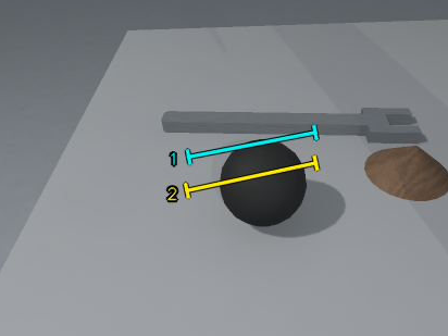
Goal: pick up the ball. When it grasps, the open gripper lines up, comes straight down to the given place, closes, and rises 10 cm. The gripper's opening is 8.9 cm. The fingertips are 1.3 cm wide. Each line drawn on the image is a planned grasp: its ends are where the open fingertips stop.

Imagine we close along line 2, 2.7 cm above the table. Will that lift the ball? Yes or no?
Yes
